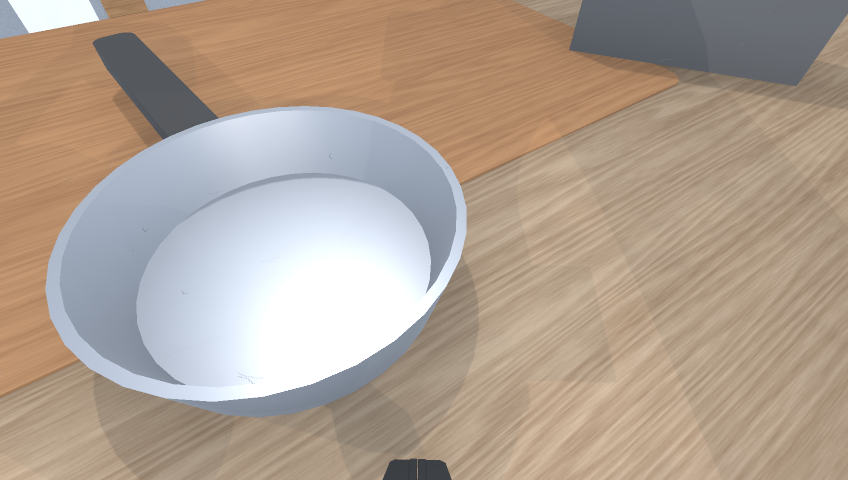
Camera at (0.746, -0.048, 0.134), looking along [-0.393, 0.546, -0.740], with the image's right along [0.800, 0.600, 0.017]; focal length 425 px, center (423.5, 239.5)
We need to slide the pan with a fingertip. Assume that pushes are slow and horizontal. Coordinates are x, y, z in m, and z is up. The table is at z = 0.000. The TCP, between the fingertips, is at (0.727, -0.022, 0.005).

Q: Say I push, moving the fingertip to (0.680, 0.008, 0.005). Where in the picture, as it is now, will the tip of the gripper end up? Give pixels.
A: (365, 307)

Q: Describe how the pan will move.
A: It slides, and turns counterclockwise by about 5° (seen from above).

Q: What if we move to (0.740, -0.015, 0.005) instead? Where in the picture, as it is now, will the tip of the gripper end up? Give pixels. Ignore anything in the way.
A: (470, 477)

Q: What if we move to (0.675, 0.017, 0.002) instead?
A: (371, 288)
